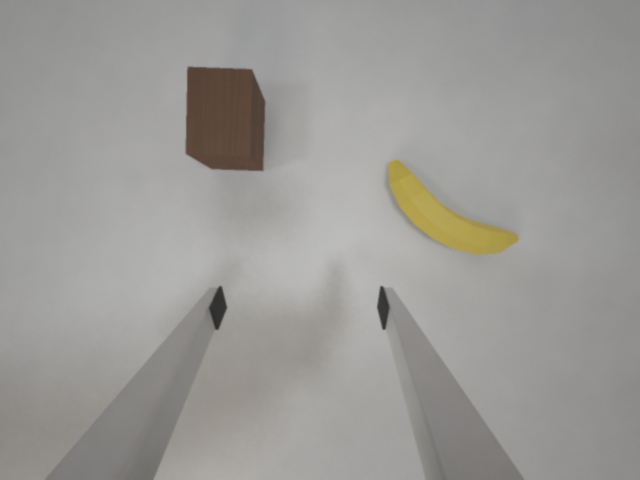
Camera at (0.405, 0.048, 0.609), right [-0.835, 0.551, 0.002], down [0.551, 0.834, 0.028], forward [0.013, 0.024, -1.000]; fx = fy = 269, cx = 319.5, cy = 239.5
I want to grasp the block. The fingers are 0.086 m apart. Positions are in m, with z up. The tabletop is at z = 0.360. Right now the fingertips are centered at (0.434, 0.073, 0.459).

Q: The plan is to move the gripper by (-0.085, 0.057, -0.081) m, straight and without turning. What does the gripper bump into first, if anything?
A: Nothing
